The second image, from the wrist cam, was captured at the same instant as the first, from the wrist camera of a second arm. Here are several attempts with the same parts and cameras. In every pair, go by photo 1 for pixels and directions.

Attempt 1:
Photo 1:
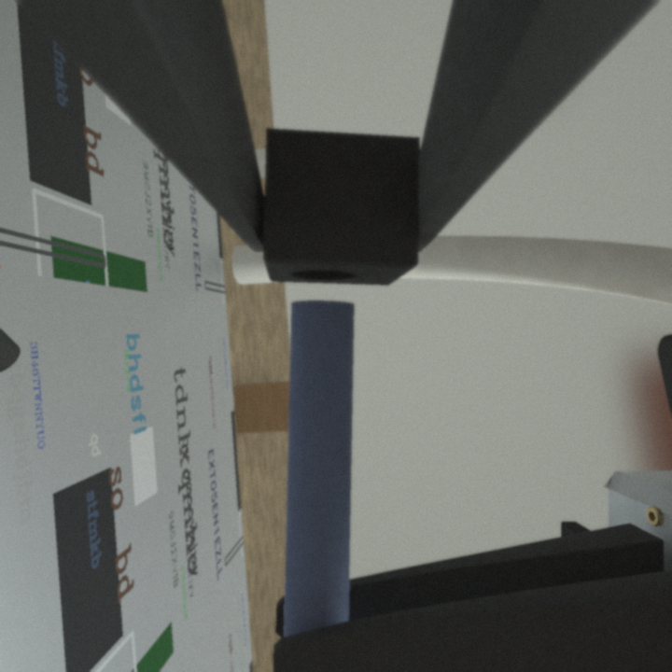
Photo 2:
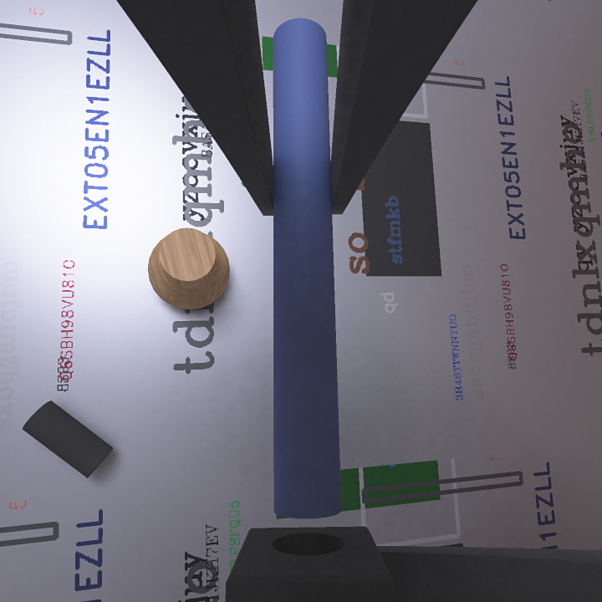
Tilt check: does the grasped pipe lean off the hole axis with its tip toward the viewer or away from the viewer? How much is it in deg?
0°
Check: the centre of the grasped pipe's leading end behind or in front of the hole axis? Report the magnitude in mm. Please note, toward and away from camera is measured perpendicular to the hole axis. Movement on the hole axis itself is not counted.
0.0 mm
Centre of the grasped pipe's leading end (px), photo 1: [323, 303]
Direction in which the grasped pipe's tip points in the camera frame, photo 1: [0.02, -1.00, 0.03]

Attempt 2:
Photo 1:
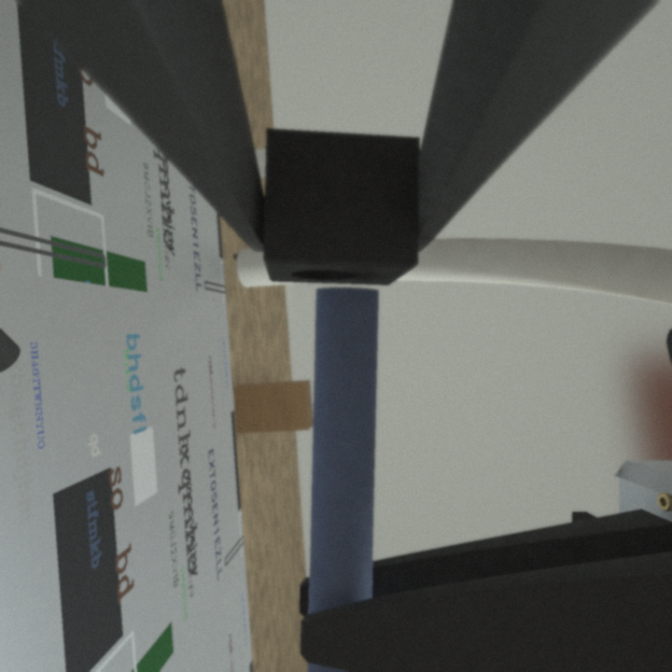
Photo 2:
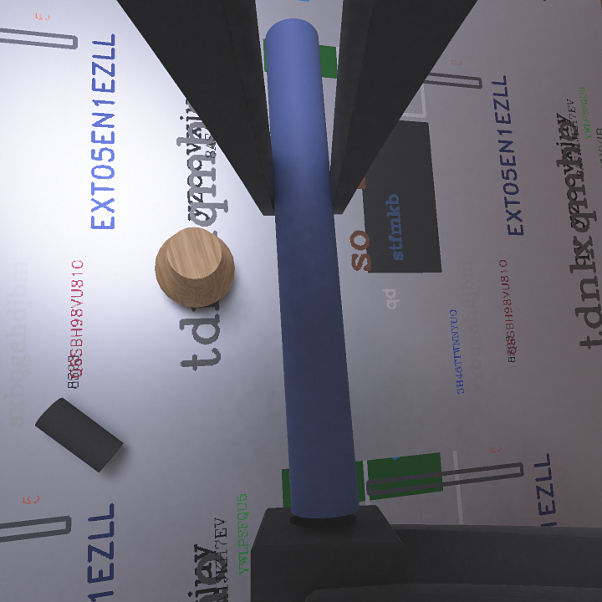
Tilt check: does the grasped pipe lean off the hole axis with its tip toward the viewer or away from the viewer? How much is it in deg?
2° toward
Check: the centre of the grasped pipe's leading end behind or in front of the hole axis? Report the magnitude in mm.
0.1 mm behind
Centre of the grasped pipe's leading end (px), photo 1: [347, 290]
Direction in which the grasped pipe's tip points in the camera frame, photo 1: [0.02, -1.00, -0.01]

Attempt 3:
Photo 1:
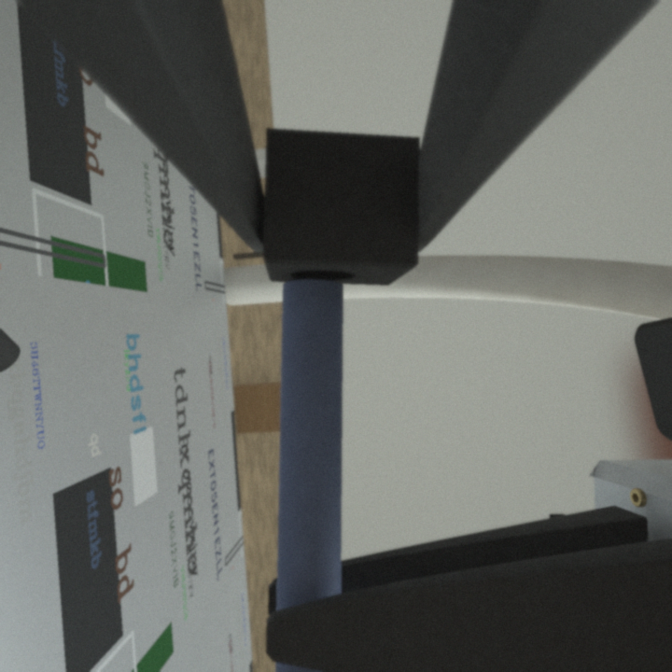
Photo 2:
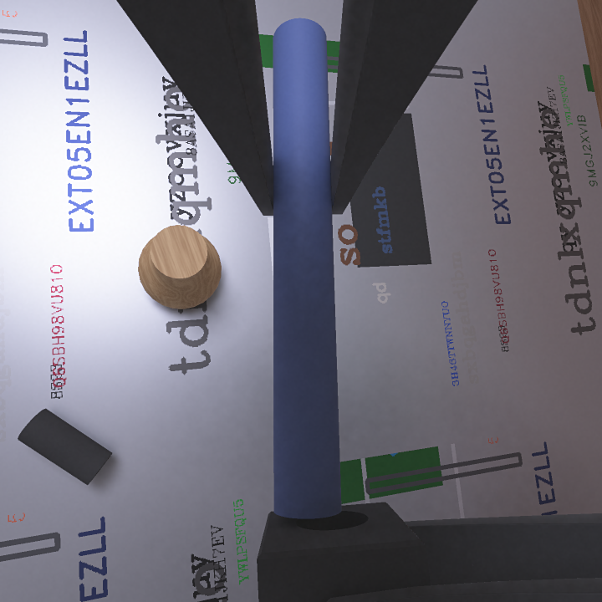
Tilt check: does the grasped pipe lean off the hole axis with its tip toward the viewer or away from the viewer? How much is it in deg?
3° away
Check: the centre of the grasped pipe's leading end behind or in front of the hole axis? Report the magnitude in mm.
4.6 mm behind
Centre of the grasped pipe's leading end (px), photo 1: [313, 285]
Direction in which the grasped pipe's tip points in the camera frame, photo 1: [0.01, -1.00, 0.09]

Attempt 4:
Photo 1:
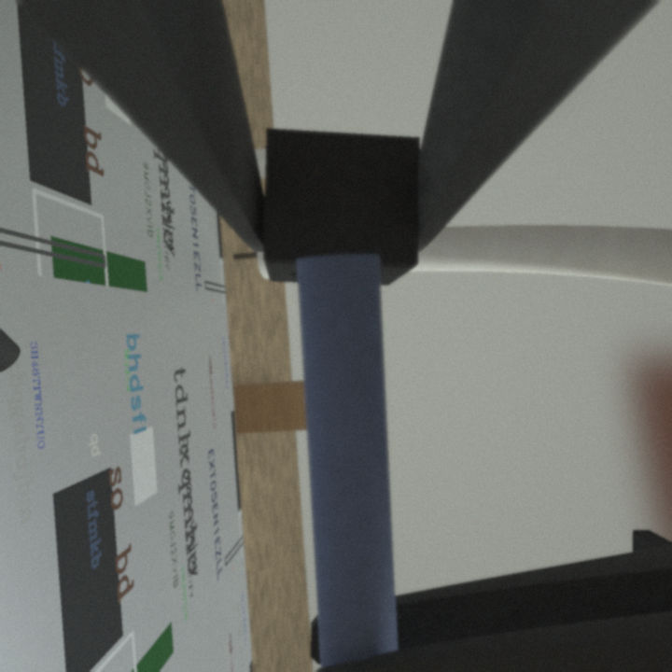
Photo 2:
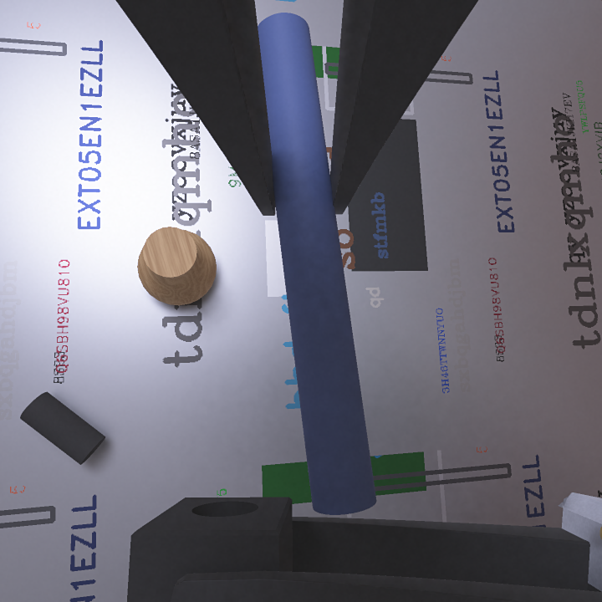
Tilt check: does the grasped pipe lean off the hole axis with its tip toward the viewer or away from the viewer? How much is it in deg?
6° toward
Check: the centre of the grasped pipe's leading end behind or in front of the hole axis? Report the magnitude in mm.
26.1 mm in front
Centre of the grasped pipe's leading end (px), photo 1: [337, 258]
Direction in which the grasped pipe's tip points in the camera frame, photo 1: [-0.05, -1.00, -0.08]

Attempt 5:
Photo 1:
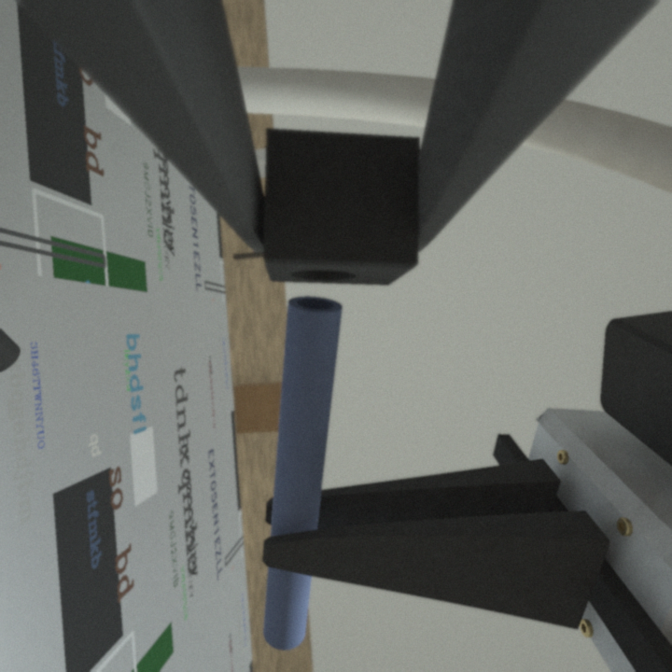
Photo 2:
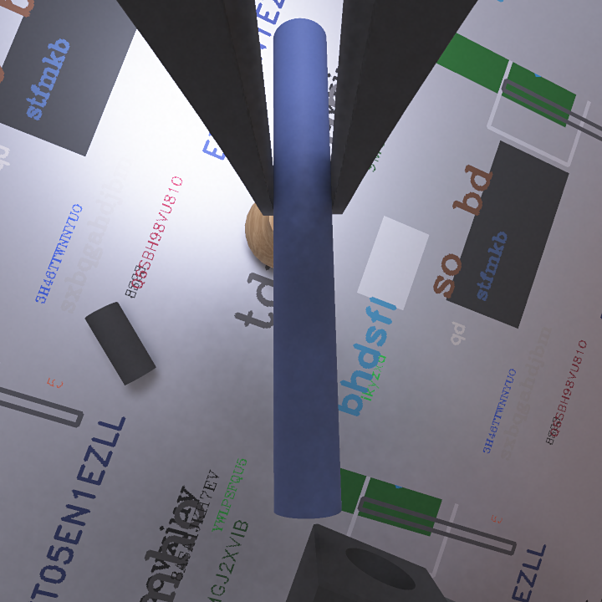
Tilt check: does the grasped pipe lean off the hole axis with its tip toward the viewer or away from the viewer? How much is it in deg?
22° toward
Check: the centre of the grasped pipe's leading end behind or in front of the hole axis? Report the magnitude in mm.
17.1 mm behind
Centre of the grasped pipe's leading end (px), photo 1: [315, 303]
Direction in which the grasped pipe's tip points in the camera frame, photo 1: [0.11, -0.93, -0.34]

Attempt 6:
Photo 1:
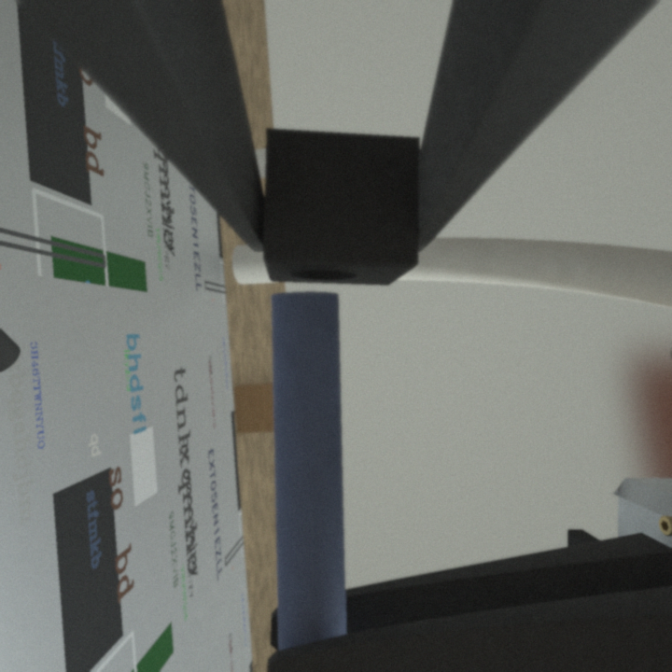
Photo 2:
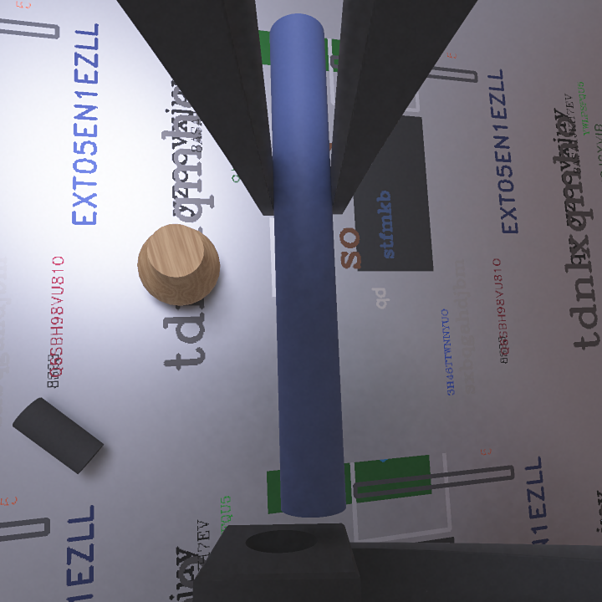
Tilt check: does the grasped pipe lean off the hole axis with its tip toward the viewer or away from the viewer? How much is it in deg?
1° toward
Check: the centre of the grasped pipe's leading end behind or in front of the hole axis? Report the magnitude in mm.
6.8 mm in front
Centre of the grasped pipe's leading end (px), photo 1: [305, 295]
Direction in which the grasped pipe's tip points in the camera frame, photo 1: [-0.02, -1.00, 0.01]
